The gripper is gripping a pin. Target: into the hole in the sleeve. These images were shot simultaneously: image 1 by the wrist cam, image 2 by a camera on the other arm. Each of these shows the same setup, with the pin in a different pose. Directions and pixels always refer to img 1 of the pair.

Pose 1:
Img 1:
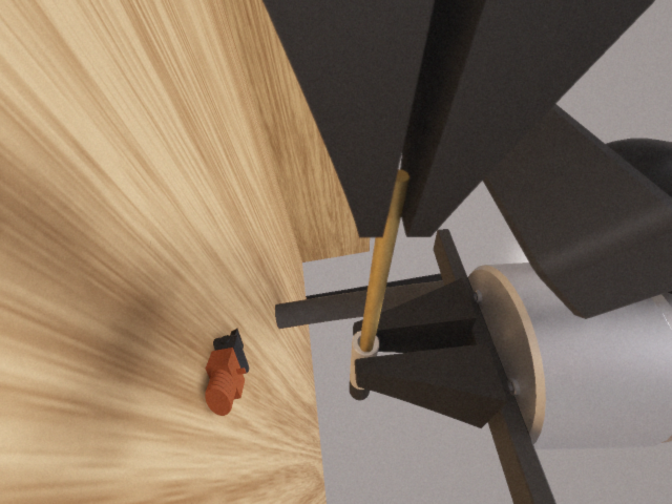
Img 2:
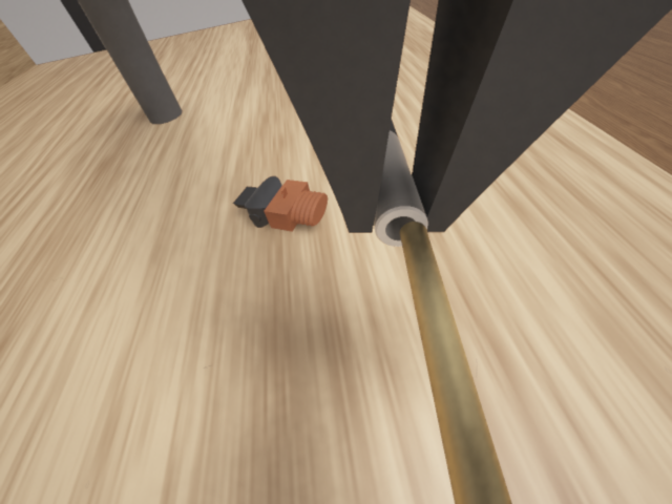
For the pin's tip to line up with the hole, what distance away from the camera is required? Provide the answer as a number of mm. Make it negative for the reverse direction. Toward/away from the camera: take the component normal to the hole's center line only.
2
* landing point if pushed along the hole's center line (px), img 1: (366, 347)
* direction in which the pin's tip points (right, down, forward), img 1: [-0.01, 0.71, 0.70]
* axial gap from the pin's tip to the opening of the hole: 1 mm

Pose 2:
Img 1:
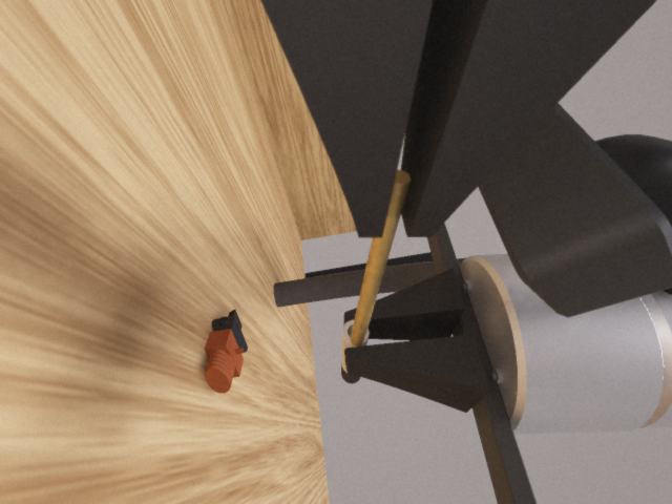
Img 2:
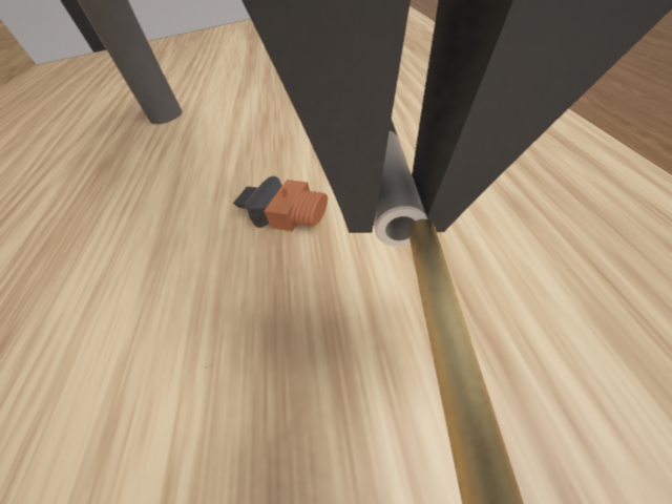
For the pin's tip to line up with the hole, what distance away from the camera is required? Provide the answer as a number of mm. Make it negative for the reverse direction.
3
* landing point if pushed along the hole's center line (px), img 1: (356, 340)
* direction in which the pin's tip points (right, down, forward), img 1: [-0.06, 0.68, 0.73]
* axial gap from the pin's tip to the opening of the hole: 1 mm

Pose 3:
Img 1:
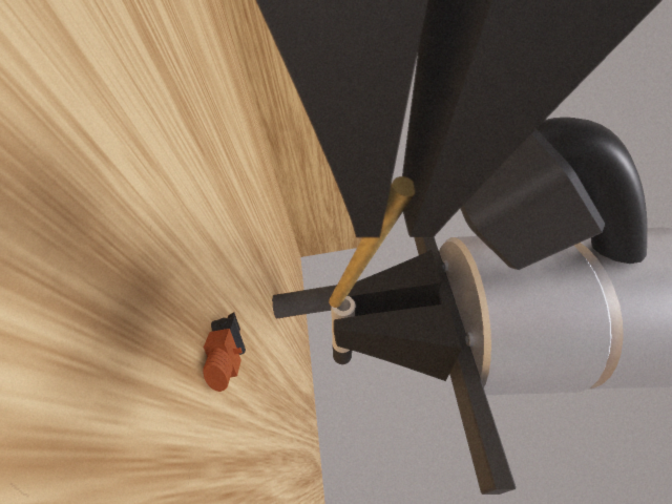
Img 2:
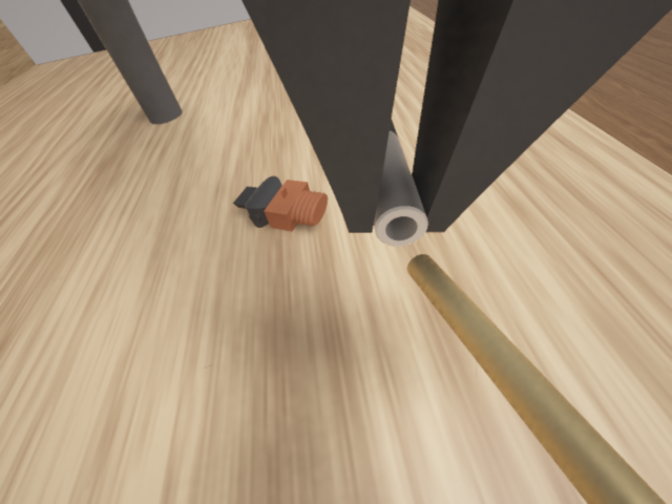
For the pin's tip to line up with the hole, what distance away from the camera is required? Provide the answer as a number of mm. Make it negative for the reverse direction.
3
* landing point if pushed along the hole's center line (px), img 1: (335, 310)
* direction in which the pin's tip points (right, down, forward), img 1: [-0.19, 0.47, 0.86]
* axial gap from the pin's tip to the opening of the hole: 6 mm
